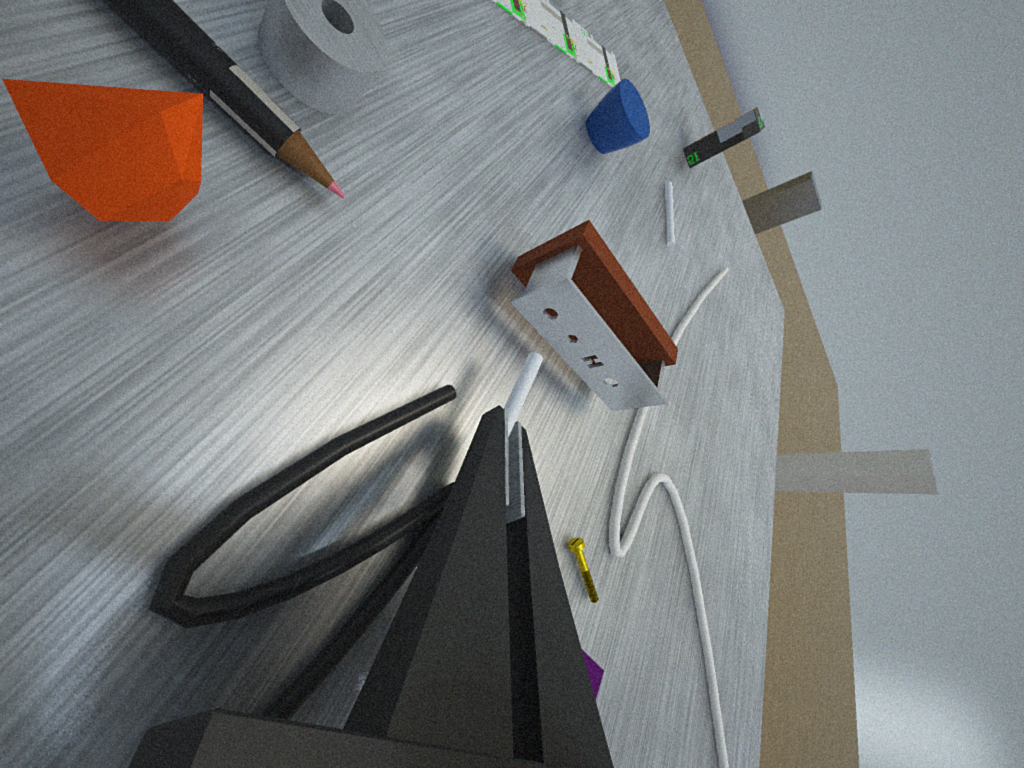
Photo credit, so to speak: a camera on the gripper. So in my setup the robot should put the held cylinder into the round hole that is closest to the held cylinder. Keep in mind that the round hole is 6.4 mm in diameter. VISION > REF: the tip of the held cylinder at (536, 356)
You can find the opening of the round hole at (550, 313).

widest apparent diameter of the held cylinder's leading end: 15 px
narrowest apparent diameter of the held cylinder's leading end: 8 px
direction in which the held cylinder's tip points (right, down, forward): [0.38, -0.81, 0.45]
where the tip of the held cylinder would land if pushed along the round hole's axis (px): (551, 315)
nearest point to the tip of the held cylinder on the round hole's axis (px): (534, 354)
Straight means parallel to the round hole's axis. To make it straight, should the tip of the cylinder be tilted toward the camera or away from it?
The tip should be tilted 3° away from the camera.
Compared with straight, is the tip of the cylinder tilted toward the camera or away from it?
The tip is tilted 3° toward the camera.
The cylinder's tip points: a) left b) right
b
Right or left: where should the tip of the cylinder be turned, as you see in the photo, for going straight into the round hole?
left
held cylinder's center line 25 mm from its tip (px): (511, 410)
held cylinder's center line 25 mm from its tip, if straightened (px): (515, 409)
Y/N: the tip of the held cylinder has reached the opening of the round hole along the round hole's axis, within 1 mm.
no
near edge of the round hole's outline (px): (552, 308)
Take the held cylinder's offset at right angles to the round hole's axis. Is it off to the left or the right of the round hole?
right
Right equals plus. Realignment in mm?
-0.8 mm
